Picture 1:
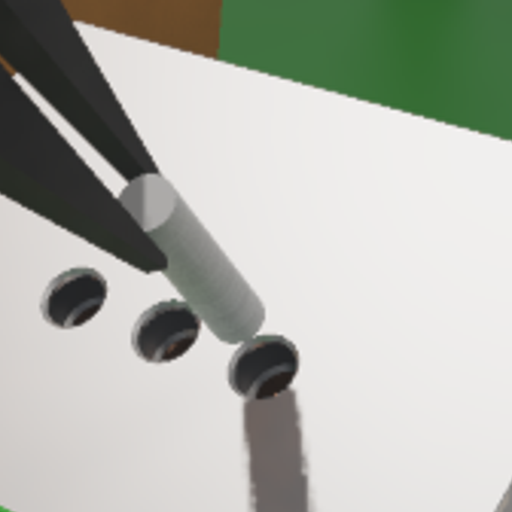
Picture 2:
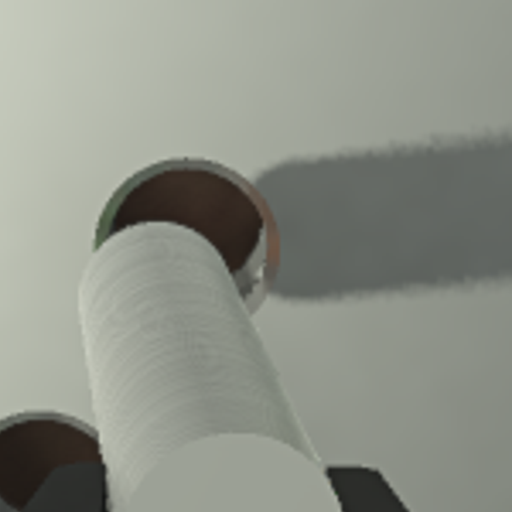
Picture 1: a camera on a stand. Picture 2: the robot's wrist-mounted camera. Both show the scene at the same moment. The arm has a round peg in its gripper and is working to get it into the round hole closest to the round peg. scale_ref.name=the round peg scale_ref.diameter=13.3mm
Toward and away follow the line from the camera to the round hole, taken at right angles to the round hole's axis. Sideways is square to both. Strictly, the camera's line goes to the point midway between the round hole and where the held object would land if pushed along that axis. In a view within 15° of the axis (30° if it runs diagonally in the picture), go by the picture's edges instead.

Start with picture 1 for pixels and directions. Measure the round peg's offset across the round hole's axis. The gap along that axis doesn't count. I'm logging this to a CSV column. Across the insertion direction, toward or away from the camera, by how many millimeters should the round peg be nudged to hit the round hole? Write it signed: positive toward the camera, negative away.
2
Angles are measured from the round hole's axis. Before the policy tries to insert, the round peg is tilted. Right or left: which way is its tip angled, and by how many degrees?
Right, 3 degrees
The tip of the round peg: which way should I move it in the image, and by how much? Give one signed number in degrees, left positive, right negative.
3°
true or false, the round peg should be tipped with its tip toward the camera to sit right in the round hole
true
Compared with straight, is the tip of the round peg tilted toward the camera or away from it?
The tip is tilted 5° away from the camera.
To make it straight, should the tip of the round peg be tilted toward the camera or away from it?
The tip should be tilted 5° toward the camera.
